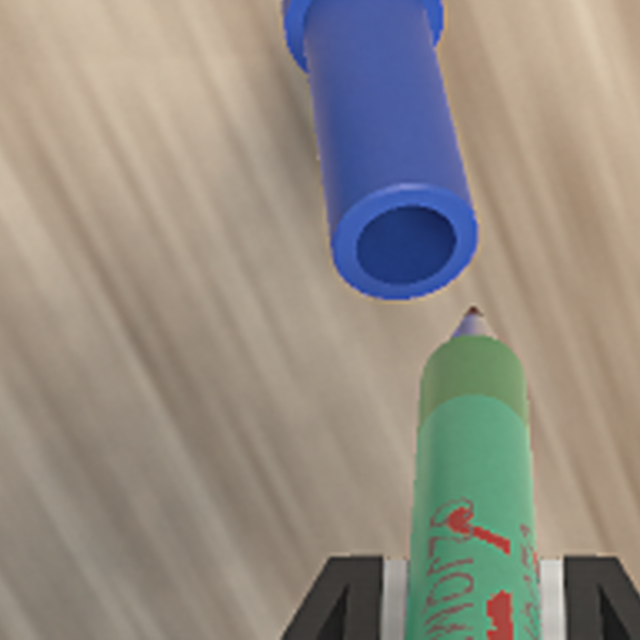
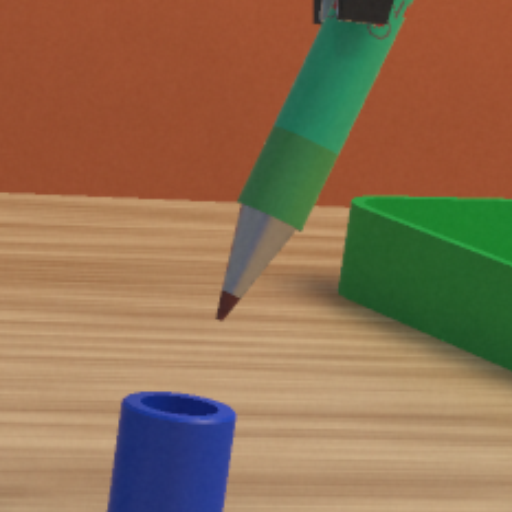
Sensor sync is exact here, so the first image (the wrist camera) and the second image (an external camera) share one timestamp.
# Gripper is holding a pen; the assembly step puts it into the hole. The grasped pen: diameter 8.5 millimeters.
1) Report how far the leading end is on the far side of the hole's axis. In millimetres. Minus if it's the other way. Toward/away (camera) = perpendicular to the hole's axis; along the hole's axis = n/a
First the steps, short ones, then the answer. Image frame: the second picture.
The second picture: leading end at [218, 320], hole at [179, 405]
The first picture: leading end at [473, 311], hole at [406, 245]
Let g be the gap along the axis, d the offset away from the second picture's camera, and s the offset to the right in the second picture
s ≈ 3.3 mm
In the second picture it looks 10.7 mm out along the axis: 0.97 g + 0.23 d = 10.7
In the first picture it looks 4.7 mm across the axis (right is positive): -0.96 d + 0.29 s = 4.7
Solving: g = 12.0 mm, d = -3.9 mm
=> -3.9
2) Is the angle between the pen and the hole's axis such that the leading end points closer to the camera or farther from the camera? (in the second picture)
closer
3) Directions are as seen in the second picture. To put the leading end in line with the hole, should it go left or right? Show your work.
Leading end at [218, 320], hole at [179, 405]
Gap along the axis ≈ 11.9 mm
Pushed straight in, it lands at [205, 416]
Its miss has a component of 27.2 px right
Scale that way ≈ 8.32 px/mm
Offset = 27.2 / 8.32 = 3.3 mm
=> left
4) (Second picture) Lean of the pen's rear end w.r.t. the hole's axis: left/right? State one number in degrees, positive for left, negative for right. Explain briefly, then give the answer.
Leading end at [218, 320]
30 mm back along its center line: [329, 90]
If it were straight, that would be at [253, 70]
The difference has a component of 78.8 px right
At about 8.58 px/mm, that's 78.8 / 8.58 = 9.2 mm
Its rear end leans asin(9.2 / 30) = 18° that way, so its leading end points left
=> -18
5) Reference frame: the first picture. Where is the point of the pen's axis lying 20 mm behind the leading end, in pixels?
[473, 426]
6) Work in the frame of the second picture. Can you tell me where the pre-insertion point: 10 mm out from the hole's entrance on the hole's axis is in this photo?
[190, 325]
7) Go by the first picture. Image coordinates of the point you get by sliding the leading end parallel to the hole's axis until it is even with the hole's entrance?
[452, 218]
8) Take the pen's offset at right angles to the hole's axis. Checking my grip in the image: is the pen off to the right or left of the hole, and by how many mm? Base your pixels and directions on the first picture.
Right, 4.8 mm
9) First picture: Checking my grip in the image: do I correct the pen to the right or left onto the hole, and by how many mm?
Left, 4.8 mm
